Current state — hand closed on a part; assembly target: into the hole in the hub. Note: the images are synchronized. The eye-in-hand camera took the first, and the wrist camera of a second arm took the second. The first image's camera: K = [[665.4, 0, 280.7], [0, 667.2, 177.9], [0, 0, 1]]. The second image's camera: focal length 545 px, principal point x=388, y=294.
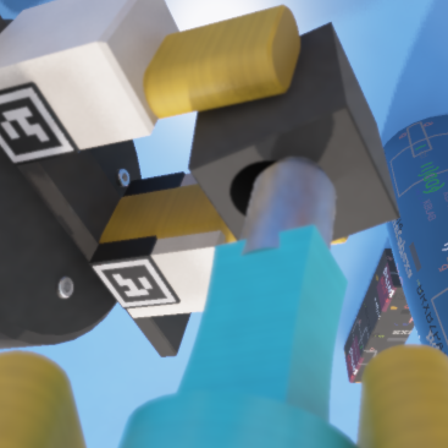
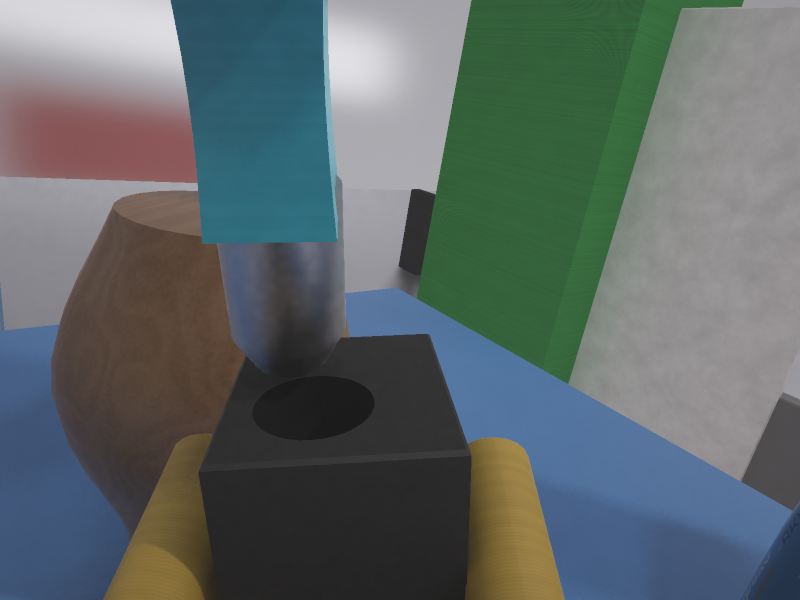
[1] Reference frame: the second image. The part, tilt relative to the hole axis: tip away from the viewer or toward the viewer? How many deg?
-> 11° away
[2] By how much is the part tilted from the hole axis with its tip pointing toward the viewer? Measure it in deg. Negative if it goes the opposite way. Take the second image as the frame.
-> -11
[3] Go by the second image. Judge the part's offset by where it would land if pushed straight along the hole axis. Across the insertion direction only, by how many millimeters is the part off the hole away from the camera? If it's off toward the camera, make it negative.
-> +7.4 mm
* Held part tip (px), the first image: x=298, y=177
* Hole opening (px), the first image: x=268, y=192
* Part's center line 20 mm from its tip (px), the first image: x=281, y=266
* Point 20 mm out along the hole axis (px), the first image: x=269, y=270
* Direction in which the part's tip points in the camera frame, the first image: [0.15, -0.67, 0.73]
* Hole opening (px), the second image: x=314, y=404
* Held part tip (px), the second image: x=291, y=353
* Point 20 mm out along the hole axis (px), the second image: x=301, y=239
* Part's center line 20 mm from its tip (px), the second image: x=278, y=206
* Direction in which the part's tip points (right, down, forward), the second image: [-0.02, 0.86, 0.51]
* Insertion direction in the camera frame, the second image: [0.02, 0.94, 0.34]
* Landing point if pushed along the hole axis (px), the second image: x=293, y=377
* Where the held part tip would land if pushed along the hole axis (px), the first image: x=297, y=166
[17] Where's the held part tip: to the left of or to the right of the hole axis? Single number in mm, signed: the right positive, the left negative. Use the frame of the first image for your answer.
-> 5.3
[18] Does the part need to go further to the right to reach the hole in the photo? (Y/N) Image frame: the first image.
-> N
